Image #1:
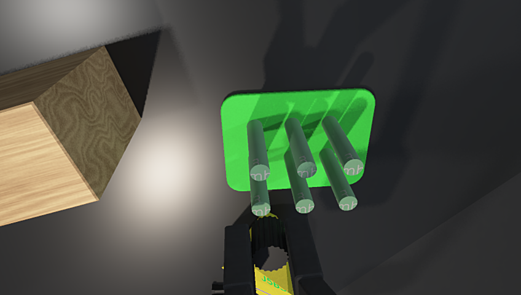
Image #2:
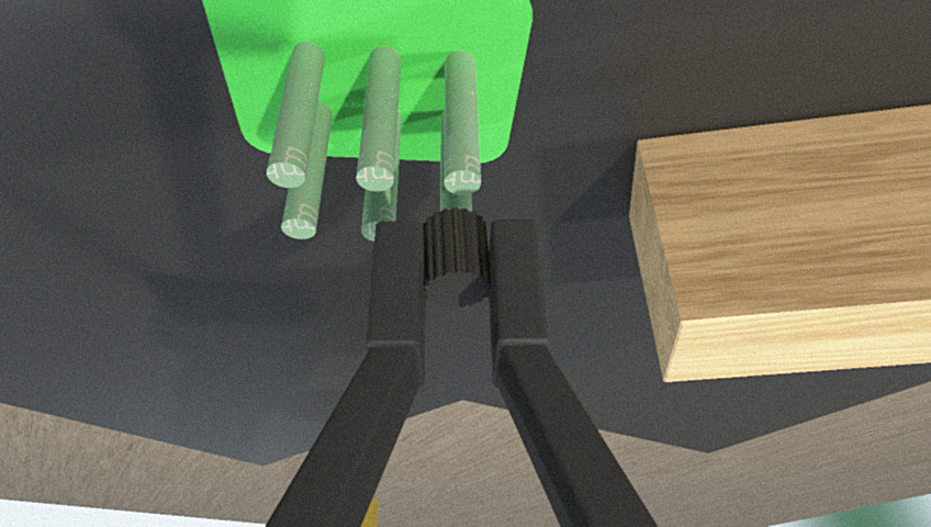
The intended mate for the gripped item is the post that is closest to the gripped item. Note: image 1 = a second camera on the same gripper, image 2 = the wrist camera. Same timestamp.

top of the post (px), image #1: [261, 209]
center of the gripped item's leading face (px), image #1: [268, 228]
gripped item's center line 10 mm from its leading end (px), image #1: [269, 246]
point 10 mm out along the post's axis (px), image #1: [262, 224]
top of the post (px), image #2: [462, 182]
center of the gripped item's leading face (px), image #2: [454, 227]
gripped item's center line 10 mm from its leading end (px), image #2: [456, 265]
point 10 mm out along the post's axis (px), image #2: [463, 216]
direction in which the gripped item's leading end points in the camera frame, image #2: [-0.06, -0.84, 0.55]
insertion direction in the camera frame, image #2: [-0.01, -0.84, 0.55]
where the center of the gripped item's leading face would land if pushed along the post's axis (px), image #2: [453, 184]
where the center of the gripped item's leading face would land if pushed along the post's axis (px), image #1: [265, 208]
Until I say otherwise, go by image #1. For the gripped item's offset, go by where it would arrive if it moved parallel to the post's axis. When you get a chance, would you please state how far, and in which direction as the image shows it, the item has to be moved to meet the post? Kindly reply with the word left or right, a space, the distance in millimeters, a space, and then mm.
left 2.0 mm
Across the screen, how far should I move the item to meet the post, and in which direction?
2.0 mm to the left
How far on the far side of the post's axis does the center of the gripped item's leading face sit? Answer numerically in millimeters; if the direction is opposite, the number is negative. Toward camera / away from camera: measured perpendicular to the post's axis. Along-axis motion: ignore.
-0.3
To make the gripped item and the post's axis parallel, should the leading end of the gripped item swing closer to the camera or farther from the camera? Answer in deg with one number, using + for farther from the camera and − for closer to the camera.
0
